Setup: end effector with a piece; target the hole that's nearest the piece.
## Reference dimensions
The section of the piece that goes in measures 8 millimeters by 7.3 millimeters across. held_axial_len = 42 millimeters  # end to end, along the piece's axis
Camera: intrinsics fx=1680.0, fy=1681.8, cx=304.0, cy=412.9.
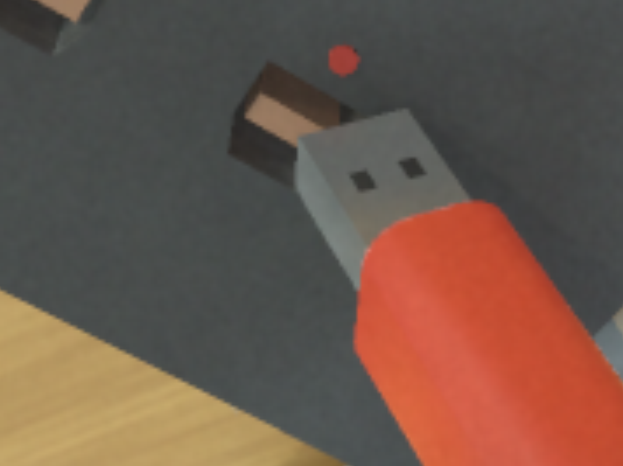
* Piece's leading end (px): (347, 160)
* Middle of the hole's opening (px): (291, 132)
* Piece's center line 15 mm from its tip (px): (445, 311)
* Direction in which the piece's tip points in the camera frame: [-0.40, -0.72, 0.57]
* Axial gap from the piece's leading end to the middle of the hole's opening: 2 mm
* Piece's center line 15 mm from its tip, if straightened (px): (347, 280)
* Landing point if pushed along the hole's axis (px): (348, 146)
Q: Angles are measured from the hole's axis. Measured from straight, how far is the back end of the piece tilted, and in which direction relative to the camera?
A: 14°, away from the camera
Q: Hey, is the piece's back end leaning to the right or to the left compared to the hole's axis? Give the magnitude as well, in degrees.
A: 25° right
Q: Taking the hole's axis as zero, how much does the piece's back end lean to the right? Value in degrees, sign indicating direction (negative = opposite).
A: 25
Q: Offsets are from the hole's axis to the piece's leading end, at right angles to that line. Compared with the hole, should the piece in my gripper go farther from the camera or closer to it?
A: It should go closer to the camera.
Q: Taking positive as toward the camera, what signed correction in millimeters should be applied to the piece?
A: +1 mm
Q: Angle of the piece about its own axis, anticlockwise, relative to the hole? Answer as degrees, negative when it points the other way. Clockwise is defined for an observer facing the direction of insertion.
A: 32
